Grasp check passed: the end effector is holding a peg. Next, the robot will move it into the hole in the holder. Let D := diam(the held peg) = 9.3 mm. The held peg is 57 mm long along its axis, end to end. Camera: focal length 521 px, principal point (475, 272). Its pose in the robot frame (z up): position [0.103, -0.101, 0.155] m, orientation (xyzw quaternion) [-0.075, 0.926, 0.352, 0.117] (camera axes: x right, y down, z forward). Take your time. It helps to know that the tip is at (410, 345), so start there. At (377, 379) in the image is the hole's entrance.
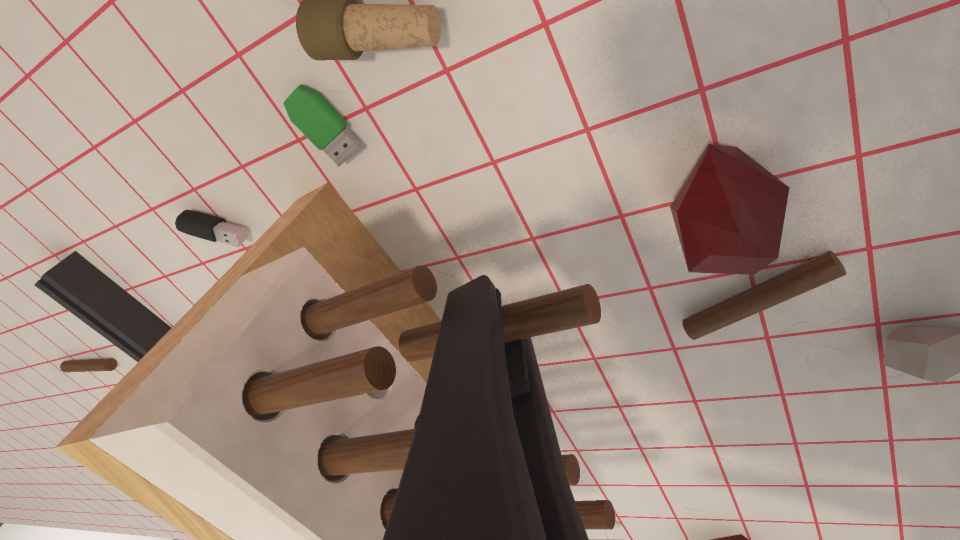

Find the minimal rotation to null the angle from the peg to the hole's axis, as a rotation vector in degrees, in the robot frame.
[1, -1, 0]
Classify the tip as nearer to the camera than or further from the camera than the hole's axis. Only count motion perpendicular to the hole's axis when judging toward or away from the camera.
nearer
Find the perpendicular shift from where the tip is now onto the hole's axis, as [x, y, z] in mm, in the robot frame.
[-5.4, 7.2, 1.0]
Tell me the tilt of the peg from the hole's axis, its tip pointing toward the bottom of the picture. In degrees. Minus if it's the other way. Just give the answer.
-1
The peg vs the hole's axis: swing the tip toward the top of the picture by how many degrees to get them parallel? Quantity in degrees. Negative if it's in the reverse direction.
-1
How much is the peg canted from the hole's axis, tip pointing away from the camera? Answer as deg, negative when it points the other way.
1
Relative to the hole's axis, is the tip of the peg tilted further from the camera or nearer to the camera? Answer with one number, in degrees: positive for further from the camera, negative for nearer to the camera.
1
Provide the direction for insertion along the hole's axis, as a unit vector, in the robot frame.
[0.80, 0.60, 0.00]
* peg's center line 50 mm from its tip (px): (564, 310)
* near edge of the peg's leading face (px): (399, 347)
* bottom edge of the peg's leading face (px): (413, 361)
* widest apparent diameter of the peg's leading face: 32 px
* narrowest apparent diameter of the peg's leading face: 22 px
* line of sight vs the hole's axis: 45 degrees
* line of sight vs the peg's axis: 48 degrees
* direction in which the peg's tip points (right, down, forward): [-0.80, 0.25, 0.54]
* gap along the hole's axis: 21 mm
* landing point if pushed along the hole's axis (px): (361, 358)
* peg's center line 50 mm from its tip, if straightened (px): (564, 305)
